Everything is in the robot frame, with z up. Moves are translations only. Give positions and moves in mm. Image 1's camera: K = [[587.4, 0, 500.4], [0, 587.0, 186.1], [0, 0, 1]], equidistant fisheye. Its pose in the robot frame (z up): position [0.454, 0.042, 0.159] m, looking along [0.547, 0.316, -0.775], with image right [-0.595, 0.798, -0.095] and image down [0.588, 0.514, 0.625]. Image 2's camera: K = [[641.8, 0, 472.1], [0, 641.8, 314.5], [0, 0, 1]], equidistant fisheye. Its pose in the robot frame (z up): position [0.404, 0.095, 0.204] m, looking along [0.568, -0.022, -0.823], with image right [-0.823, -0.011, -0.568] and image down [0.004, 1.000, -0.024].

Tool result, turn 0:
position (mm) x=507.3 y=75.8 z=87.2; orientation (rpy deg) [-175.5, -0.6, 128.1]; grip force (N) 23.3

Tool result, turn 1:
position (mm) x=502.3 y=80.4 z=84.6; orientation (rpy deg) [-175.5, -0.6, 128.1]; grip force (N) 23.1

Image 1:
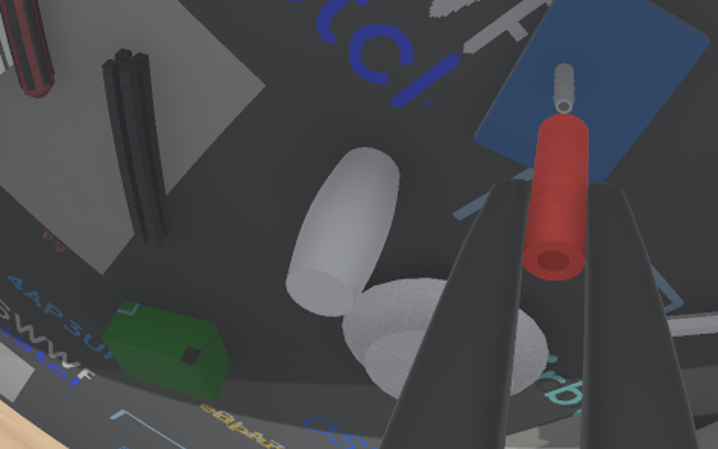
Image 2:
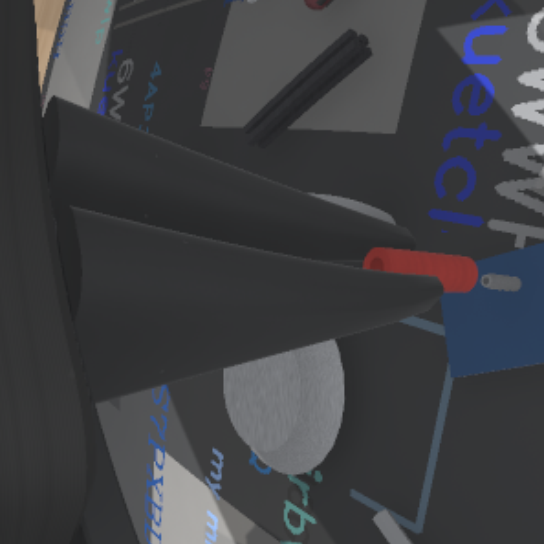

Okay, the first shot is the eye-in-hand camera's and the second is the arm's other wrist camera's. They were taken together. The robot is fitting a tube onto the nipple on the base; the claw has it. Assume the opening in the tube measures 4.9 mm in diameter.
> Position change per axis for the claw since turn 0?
x=-5.0 y=4.6 z=-2.6
